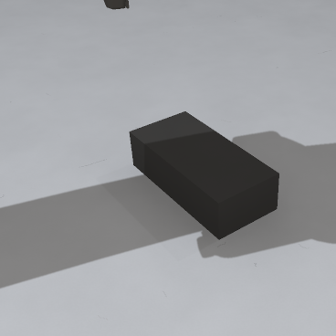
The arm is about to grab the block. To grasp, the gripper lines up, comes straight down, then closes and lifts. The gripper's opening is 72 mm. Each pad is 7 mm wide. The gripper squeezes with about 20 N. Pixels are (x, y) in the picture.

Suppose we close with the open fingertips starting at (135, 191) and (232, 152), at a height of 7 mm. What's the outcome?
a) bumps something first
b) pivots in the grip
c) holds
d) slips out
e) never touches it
c
